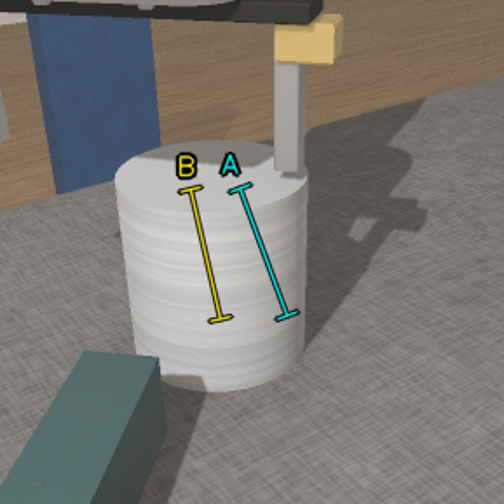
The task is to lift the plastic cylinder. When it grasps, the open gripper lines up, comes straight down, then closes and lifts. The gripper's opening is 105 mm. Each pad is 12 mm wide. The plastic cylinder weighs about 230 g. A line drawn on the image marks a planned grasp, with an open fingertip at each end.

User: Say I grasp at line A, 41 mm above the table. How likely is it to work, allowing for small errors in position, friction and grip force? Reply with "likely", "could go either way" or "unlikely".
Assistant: likely
